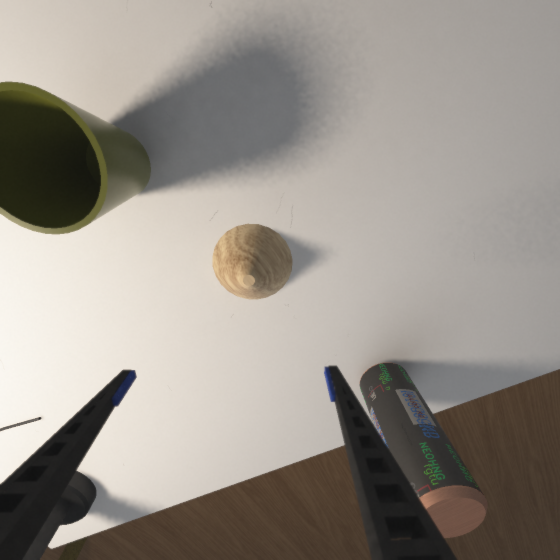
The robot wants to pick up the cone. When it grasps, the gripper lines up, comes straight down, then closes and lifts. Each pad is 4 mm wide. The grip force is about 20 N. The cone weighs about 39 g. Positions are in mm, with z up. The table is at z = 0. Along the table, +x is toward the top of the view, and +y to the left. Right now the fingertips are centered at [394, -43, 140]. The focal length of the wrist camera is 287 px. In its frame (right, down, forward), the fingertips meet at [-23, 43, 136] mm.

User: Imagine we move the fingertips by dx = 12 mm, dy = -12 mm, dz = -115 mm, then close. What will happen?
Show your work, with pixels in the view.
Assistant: Open fingertips: [209, 266] and [316, 265]
Their height above the table: 25 mm
Way in: clear.
The fingers overlap it by 16 mm from their tips.
They meet a corner or a slope.
That's too steep for friction to hold.
Answer: It slips out of the fingers as they lift.
